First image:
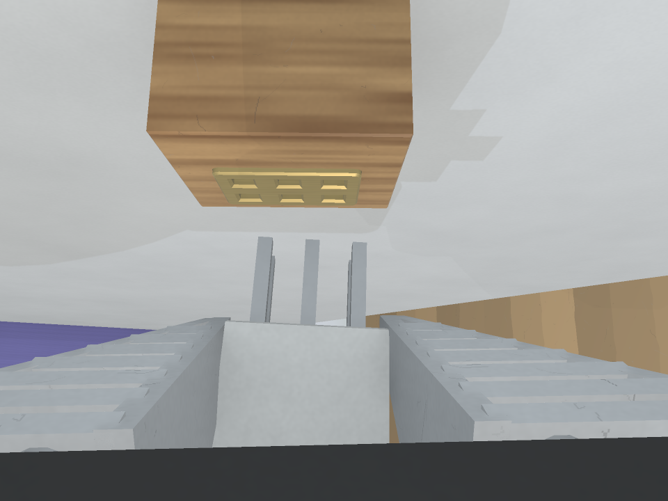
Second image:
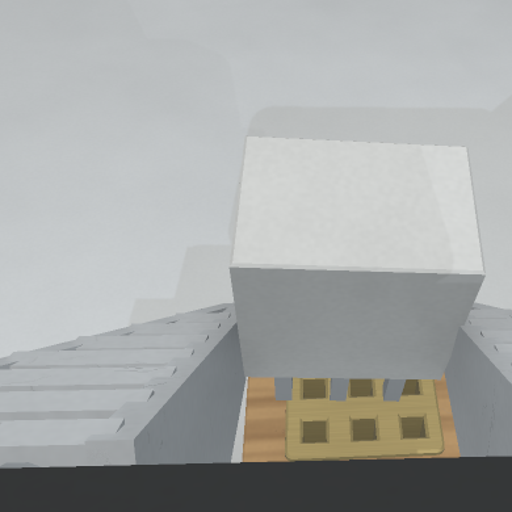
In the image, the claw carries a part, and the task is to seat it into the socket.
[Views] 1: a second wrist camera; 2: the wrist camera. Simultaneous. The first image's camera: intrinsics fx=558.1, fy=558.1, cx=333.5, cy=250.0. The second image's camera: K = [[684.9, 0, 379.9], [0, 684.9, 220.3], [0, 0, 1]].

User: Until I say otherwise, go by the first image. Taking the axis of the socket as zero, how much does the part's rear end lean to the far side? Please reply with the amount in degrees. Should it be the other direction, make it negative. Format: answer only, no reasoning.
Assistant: -11
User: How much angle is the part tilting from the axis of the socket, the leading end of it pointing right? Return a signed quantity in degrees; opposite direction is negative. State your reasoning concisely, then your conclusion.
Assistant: Leading end at [312, 251]
30 mm back along its center line: [301, 427]
If it were straight, that would be at [309, 428]
The difference has a component of 8.0 px left
At about 6.22 px/mm, that's 8.0 / 6.22 = 1.3 mm
Its rear end leans asin(1.3 / 30) = 2° that way, so its leading end points right
Answer: +2
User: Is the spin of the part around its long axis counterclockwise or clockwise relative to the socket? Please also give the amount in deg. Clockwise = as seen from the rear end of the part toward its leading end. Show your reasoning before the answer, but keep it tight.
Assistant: Across its leading end, its midline runs from [260, 248] to [363, 254]
Matched to the socket, that would run from [260, 249] to [364, 253]
So it's rolled about 2° clockwise
Answer: 2° clockwise
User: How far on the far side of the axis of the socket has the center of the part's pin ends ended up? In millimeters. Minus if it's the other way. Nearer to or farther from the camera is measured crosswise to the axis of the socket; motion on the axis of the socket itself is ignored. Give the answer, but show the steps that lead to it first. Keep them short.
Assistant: The first image: leading end at [312, 251], socket at [289, 191]
The second image: leading end at [338, 368], socket at [362, 405]
Let g be the gap along the axis, d the offset away from the first image's camera, and s the offset to the right in the first image
s ≈ 4.3 mm
In the first image it looks 10.5 mm out along the axis: 0.95 g + 0.32 d - 0.01 s = 10.5
In the second image it looks 5.3 mm out along the axis: 0.53 g + 0.85 d - 0.06 s = 5.3
Solving: g = 11.3 mm, d = -0.5 mm
Answer: -0.5
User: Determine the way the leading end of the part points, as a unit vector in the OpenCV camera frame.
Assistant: [0.04, -0.91, 0.40]
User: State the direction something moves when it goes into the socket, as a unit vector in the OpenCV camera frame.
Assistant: [0.01, -0.97, 0.22]
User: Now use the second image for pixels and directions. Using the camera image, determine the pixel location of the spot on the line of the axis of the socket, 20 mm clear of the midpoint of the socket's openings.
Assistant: [368, 331]
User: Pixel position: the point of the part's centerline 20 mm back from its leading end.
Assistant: [346, 304]
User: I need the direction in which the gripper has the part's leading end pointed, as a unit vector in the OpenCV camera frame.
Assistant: [-0.10, 0.59, 0.80]
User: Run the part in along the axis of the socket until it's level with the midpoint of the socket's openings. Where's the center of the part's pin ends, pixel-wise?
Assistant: [337, 408]
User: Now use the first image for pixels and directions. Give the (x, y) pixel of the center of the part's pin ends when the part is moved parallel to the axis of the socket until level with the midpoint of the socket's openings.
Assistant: [313, 191]
